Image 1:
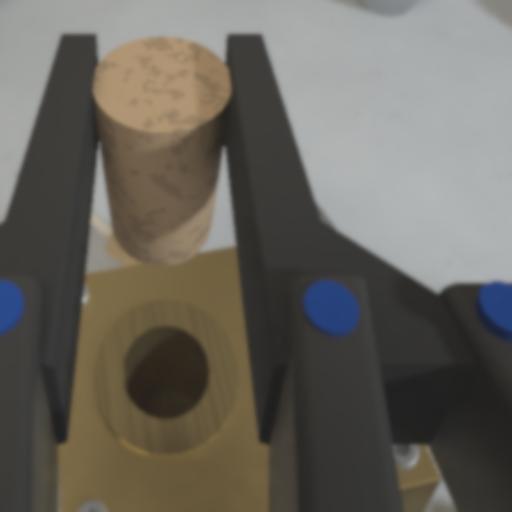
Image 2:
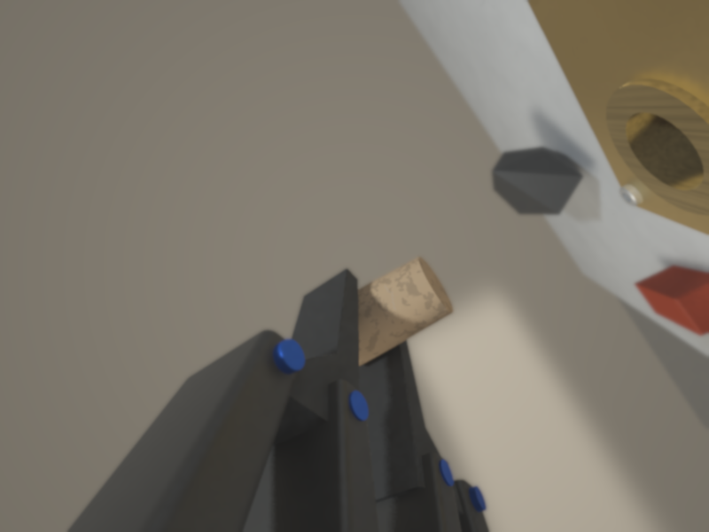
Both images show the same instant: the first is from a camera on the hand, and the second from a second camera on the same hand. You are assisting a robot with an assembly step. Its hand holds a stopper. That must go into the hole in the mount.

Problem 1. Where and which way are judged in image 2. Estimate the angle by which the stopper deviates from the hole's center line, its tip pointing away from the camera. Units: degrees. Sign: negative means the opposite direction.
+1
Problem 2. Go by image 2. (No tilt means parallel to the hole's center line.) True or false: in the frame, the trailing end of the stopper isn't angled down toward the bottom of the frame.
True
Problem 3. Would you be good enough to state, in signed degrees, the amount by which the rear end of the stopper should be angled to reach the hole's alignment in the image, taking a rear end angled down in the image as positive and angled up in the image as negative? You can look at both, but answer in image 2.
+2°
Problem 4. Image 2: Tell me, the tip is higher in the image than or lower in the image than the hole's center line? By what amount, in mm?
higher, 0.2 mm
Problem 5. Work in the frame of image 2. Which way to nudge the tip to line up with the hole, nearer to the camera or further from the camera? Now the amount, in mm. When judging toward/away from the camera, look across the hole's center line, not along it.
further, 1.0 mm
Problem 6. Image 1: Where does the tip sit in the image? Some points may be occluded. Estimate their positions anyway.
(161, 219)
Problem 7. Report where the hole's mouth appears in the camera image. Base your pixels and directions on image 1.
(165, 369)
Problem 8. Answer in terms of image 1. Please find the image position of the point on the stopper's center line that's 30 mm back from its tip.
(161, 83)
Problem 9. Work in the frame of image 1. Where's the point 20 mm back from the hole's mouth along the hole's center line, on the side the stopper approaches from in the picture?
(162, 318)
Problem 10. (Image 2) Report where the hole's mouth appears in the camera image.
(660, 152)
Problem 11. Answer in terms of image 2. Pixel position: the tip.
(436, 283)
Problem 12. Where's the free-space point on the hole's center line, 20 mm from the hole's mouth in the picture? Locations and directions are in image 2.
(559, 212)
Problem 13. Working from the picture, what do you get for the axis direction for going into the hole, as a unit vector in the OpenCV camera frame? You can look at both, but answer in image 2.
[0.77, -0.53, -0.36]
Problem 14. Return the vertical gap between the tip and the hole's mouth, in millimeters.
51.3 mm
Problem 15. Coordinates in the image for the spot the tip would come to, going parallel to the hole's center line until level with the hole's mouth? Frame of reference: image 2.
(662, 149)
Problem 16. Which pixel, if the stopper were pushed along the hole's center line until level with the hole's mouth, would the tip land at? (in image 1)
(169, 373)
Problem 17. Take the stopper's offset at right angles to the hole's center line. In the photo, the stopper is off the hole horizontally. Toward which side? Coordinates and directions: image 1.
The right side
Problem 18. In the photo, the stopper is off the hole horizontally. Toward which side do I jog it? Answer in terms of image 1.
The left side
